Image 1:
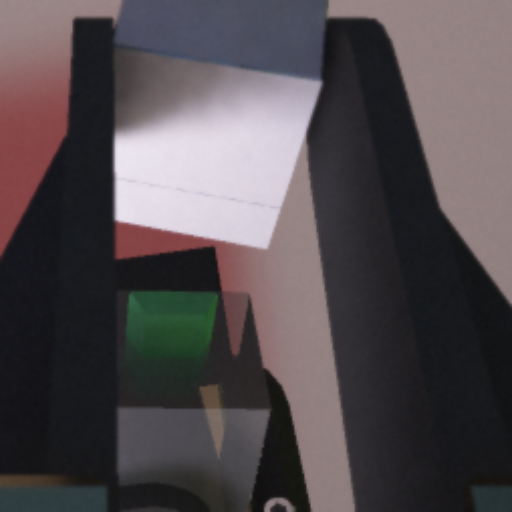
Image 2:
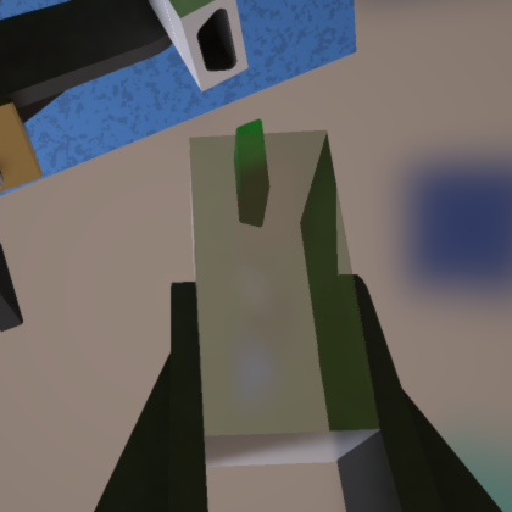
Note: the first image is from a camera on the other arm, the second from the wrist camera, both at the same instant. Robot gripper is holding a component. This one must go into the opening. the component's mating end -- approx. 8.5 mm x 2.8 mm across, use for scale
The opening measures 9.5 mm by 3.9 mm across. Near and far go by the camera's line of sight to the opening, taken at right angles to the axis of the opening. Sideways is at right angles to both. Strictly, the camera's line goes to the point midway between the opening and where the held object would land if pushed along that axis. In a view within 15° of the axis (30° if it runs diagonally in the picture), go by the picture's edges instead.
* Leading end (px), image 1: (174, 302)
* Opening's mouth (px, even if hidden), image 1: (193, 194)
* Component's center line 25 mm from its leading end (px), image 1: (155, 460)
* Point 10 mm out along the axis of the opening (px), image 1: (185, 244)
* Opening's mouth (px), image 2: (216, 45)
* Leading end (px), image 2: (246, 142)
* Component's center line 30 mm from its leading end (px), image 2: (272, 391)
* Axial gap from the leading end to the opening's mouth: 15.9 mm
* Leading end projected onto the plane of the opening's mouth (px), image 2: (194, 57)
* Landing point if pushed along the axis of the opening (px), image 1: (186, 229)
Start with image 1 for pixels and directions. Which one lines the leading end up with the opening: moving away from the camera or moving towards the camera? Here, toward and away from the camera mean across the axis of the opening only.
Away
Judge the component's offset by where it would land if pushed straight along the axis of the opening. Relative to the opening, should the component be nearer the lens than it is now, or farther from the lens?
Farther
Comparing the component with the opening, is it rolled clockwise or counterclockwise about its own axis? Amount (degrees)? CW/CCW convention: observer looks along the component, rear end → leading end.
Clockwise, 12 degrees
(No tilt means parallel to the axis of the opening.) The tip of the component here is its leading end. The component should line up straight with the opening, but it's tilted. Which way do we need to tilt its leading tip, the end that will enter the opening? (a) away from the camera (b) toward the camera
b
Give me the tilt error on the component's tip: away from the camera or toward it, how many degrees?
Away from the camera, 20°
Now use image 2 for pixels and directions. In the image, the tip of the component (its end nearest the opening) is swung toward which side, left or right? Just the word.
right
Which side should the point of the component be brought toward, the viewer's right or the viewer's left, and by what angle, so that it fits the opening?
The viewer's left, 19°
